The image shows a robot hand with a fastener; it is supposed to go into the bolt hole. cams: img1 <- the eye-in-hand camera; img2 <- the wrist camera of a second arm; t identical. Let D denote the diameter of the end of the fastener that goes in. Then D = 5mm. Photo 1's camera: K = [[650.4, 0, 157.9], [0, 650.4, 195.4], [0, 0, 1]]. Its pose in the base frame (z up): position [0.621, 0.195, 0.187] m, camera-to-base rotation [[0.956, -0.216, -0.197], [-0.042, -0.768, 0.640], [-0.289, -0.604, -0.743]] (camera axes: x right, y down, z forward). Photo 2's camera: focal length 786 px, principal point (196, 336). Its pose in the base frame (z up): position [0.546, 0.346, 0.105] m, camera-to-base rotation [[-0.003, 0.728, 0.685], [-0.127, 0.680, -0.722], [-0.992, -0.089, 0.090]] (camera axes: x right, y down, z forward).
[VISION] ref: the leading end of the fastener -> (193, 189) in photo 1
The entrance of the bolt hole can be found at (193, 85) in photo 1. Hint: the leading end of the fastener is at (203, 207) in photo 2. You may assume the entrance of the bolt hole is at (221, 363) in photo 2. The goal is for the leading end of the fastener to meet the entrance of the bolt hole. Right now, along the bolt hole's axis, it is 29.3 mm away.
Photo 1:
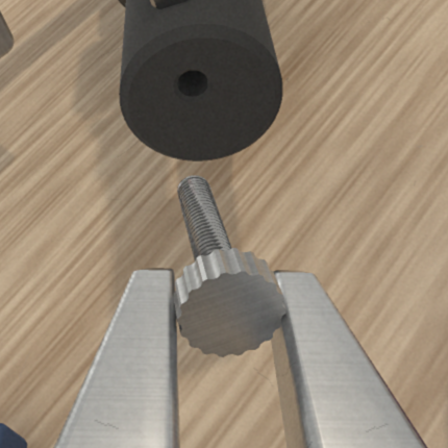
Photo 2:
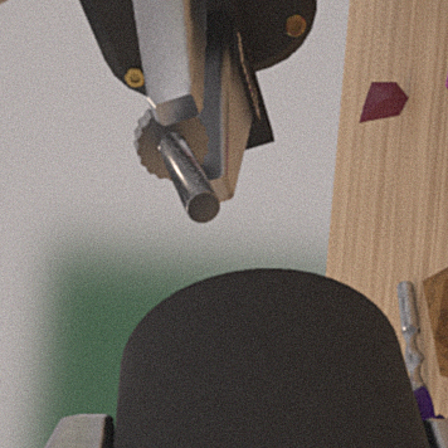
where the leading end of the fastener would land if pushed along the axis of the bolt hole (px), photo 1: (186, 80)
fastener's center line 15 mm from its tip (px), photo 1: (210, 246)
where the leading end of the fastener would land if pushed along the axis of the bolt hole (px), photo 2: (207, 358)
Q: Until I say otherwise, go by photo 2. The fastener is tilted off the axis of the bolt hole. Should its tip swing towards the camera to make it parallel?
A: no
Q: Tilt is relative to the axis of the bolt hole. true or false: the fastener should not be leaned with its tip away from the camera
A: false
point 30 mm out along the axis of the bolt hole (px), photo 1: (201, 198)
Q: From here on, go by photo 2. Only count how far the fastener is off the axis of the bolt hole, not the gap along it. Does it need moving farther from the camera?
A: Yes.
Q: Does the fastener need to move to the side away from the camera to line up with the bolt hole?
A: Yes
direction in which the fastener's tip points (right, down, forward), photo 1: [-0.10, -0.49, 0.86]
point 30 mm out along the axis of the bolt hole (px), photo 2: (214, 209)
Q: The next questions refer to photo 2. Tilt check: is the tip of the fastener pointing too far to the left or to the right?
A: right
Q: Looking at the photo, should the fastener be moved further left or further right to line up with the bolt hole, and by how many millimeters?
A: Further right, 1.5 mm
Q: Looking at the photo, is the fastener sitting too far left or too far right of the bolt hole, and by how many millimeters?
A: Too far left, 1.5 mm
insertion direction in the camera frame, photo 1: [0.00, -0.68, 0.73]
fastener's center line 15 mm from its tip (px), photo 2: (183, 167)
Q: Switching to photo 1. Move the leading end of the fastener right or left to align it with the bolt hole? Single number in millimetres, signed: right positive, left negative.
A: 1.1
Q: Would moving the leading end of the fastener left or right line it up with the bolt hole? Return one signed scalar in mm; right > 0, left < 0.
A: 1.1
